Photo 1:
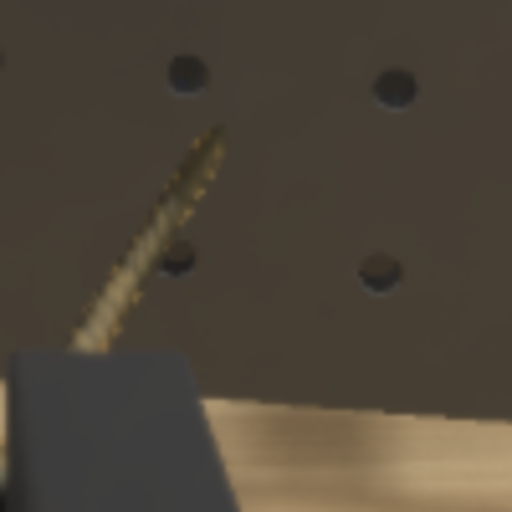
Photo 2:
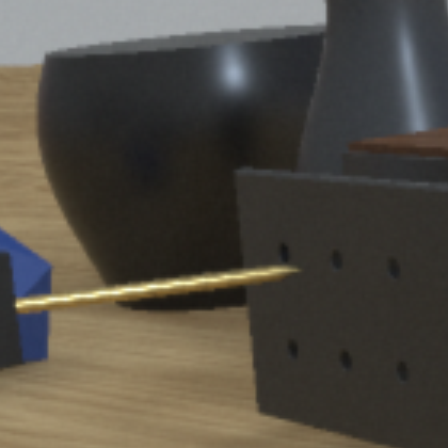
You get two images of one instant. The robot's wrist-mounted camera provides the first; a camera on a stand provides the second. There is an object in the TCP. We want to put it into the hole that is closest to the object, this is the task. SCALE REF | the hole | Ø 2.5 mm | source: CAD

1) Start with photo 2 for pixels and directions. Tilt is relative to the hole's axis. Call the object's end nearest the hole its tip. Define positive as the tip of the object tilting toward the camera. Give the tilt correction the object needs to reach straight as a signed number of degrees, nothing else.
-17
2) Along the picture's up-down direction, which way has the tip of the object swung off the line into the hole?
Downward
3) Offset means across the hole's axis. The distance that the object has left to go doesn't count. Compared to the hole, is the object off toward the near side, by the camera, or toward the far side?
Toward the near side, 2 mm.
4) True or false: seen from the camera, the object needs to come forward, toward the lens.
False
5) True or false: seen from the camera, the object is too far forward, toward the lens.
True
